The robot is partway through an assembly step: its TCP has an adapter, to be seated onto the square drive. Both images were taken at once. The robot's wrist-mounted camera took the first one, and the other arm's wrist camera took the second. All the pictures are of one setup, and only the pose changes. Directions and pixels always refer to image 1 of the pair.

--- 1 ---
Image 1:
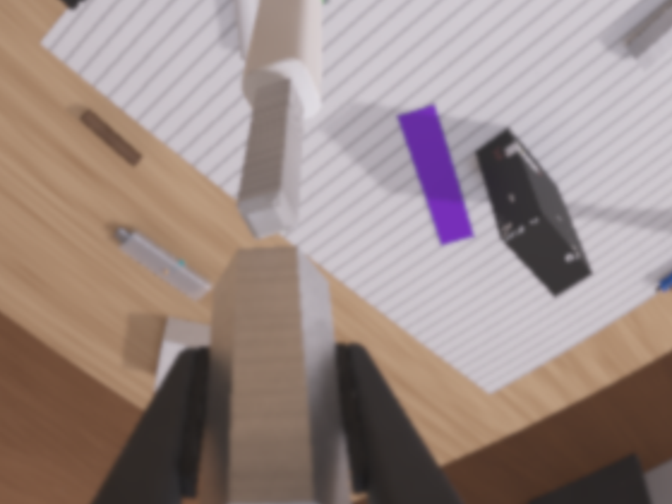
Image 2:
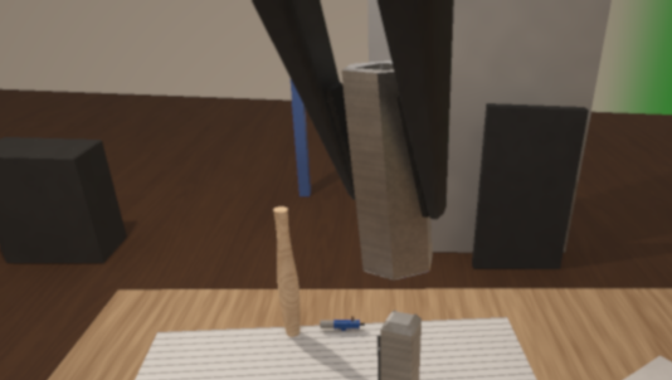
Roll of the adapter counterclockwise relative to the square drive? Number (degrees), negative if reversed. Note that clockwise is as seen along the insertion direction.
-19
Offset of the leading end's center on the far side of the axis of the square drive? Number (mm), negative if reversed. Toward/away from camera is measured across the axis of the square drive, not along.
1
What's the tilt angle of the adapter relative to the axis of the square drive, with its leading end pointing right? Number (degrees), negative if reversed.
-4
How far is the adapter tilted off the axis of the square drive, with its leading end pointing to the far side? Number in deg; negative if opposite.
2
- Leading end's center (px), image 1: (270, 284)

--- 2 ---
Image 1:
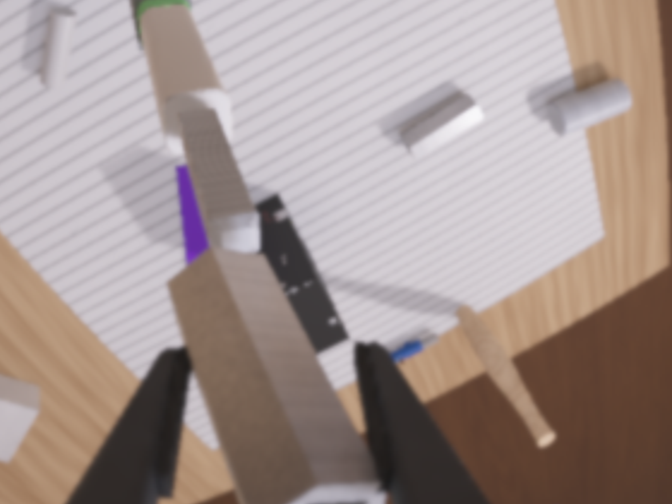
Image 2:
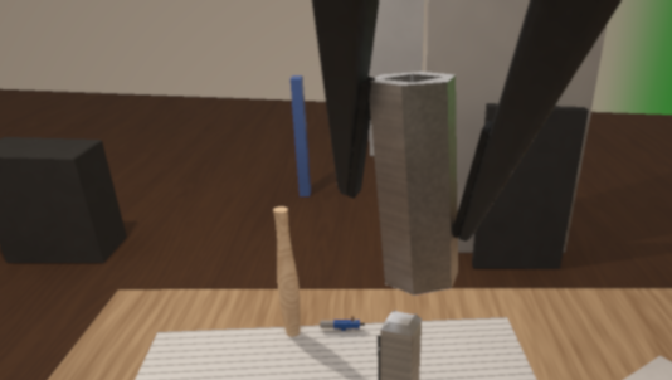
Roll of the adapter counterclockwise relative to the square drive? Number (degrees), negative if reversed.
-26
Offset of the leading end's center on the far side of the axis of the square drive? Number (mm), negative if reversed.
-3
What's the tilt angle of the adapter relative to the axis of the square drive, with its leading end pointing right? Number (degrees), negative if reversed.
-5
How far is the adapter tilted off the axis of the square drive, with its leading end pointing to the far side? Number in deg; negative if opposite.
-1
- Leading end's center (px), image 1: (218, 288)

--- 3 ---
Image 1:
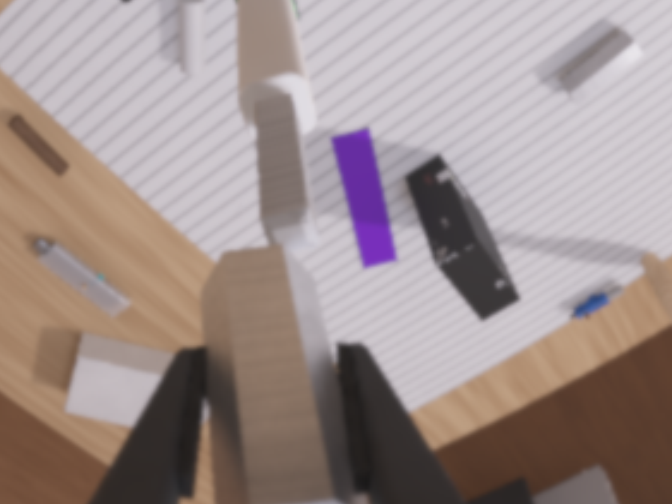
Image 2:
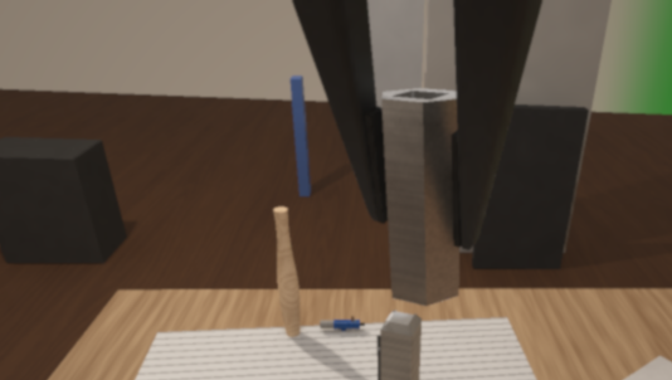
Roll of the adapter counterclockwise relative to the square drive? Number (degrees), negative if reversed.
-11
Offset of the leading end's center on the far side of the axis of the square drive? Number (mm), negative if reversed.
0
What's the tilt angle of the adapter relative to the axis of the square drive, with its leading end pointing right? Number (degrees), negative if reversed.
-4
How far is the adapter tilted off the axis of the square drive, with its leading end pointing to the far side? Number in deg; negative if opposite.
-1
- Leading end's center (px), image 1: (256, 283)

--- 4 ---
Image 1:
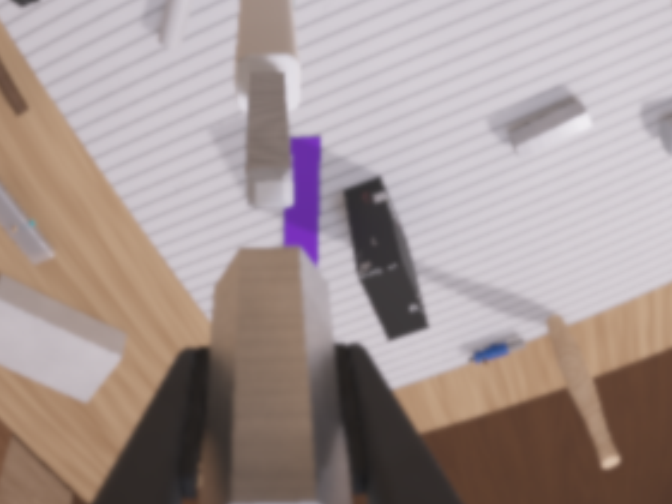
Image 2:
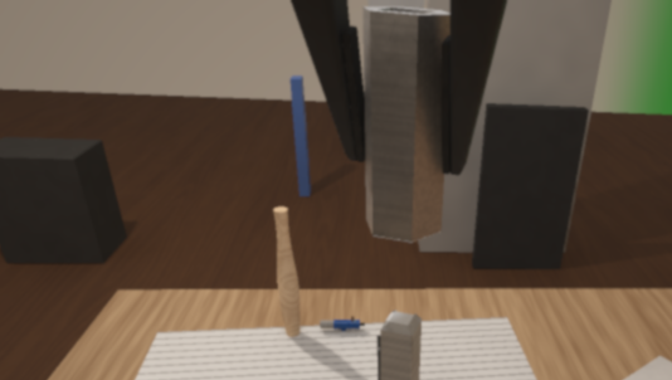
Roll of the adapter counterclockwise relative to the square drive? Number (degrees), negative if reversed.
0
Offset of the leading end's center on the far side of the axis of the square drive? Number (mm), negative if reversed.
0
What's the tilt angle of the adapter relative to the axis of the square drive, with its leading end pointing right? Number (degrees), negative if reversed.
0
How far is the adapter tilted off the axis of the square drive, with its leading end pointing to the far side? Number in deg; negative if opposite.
0
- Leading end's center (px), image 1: (270, 284)

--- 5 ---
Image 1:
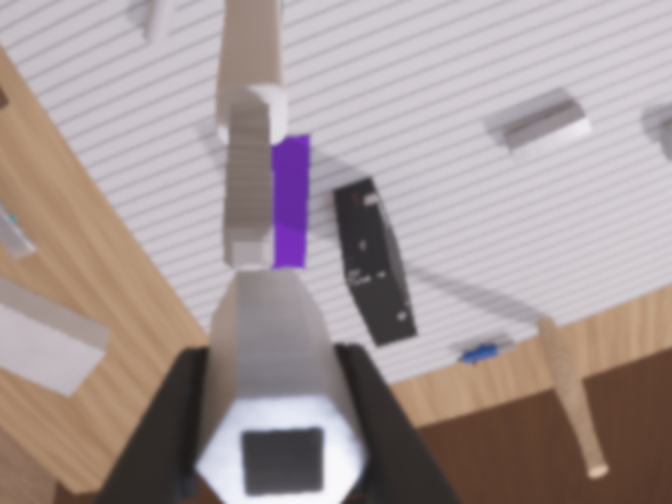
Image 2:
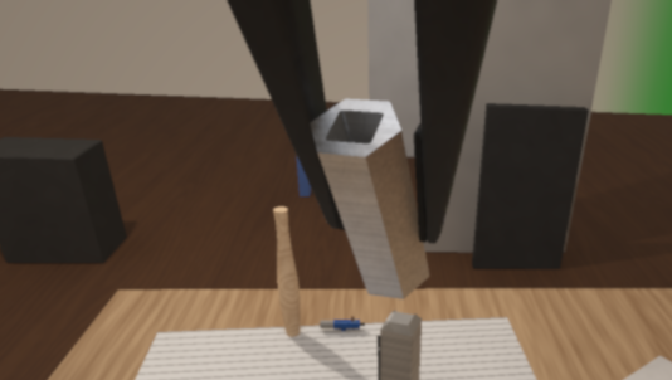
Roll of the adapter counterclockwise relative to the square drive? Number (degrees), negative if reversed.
1
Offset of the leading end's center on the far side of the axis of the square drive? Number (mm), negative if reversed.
4
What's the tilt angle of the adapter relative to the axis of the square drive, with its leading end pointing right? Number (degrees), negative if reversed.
-2
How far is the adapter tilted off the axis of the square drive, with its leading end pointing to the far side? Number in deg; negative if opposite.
26
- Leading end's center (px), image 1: (266, 314)

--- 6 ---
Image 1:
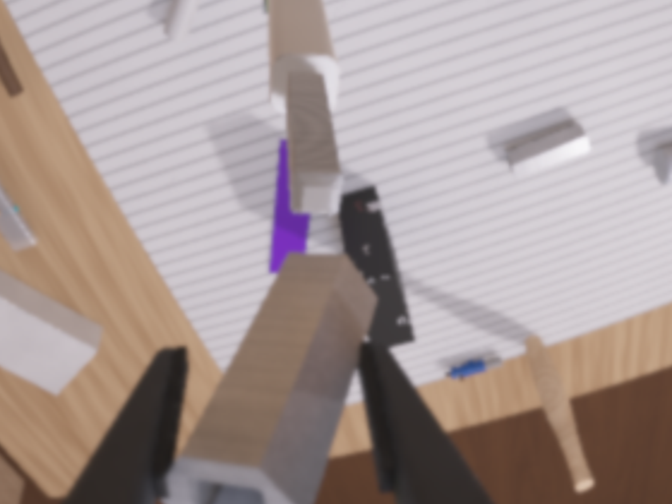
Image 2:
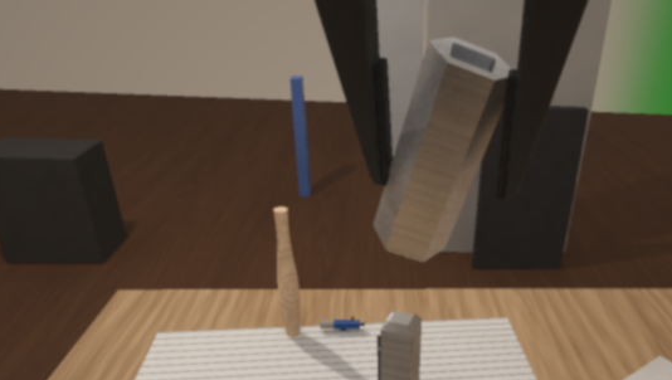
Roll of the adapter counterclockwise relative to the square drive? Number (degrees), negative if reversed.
12
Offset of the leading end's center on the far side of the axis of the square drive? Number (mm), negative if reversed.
4
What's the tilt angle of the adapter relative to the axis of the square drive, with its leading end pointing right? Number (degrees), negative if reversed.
16
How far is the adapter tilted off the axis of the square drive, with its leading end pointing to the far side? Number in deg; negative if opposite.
10
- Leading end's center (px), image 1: (321, 294)
